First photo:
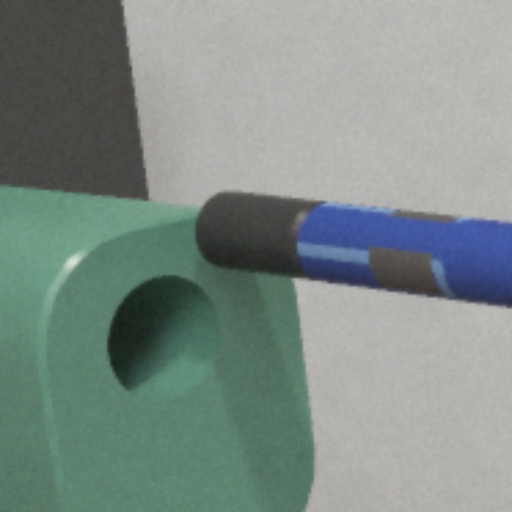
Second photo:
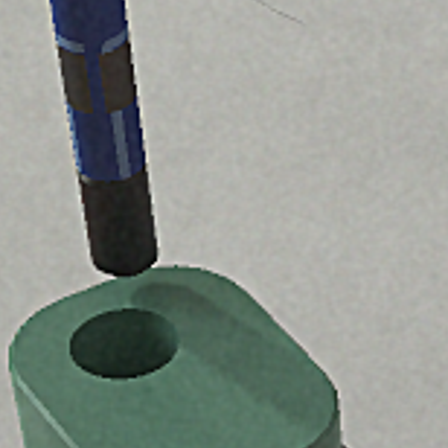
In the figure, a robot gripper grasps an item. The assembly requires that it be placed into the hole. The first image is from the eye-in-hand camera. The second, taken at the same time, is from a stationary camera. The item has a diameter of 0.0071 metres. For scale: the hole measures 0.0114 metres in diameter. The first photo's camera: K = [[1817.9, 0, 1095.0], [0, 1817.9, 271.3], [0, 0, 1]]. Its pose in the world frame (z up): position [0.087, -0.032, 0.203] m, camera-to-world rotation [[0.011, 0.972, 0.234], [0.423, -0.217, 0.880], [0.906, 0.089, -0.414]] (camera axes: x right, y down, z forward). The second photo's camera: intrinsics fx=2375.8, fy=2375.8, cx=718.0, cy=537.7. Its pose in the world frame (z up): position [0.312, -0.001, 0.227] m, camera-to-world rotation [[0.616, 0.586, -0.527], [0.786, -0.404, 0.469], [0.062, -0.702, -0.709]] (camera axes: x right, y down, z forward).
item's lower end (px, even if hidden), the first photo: (221,228)
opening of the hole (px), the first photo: (165,338)
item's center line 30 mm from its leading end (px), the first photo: (472,260)
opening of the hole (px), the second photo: (124,343)
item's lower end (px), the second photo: (125,262)
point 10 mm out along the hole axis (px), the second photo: (113,269)
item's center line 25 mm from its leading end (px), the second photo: (97,68)
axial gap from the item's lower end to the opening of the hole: 2 mm
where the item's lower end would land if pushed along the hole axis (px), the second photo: (128,279)
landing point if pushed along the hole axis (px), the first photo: (203,226)

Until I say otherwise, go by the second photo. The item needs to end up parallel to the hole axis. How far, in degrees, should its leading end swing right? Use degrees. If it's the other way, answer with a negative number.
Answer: -0.1

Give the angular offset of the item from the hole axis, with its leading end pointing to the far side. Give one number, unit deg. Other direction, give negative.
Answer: 0.6

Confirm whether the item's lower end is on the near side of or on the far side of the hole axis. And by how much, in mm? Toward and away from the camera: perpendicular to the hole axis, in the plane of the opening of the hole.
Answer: far side, 11 mm

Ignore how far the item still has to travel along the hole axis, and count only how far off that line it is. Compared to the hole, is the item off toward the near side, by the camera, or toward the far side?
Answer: Toward the far side, 11 mm.
